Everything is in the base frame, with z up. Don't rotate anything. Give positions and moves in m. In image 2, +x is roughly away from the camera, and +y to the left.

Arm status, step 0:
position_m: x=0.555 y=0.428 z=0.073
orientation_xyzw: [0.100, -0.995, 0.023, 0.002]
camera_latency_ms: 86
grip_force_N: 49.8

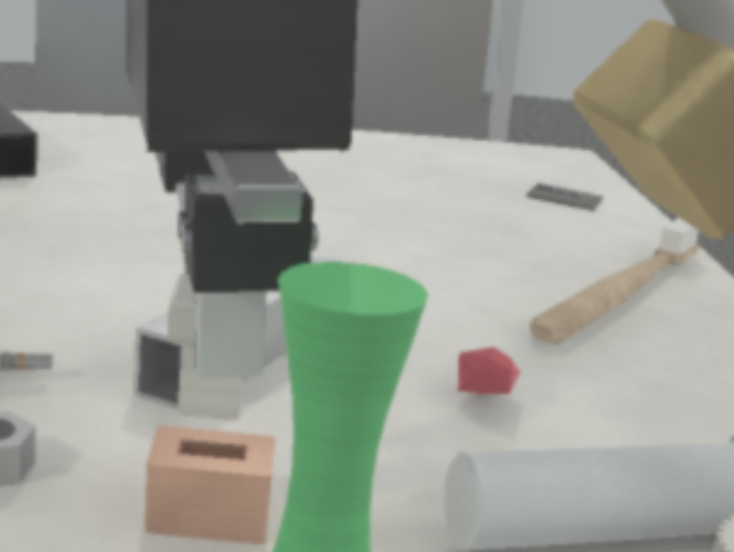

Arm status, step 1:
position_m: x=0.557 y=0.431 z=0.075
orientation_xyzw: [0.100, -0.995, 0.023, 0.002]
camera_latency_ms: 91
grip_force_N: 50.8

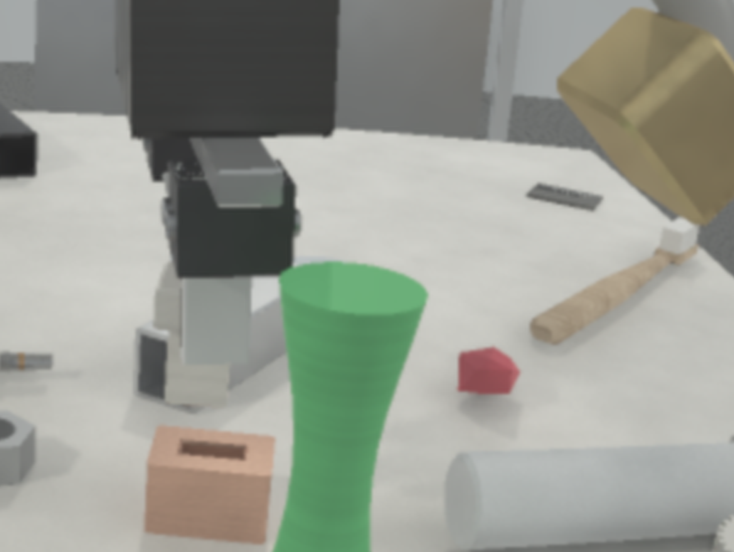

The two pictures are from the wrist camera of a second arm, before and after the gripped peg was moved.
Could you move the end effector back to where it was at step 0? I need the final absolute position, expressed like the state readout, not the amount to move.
x=0.555 y=0.428 z=0.073
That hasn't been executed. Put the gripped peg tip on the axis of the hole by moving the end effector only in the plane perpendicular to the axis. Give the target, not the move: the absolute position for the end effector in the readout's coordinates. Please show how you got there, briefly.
Now at x=0.557 y=0.431 z=0.075
Move by x=0.000 y=-0.004 z=0.000
x: 0.557 + 0.000 = 0.557
y: 0.431 - 0.004 = 0.427
z: 0.075 + 0.000 = 0.075
Final answer: x=0.557 y=0.427 z=0.075
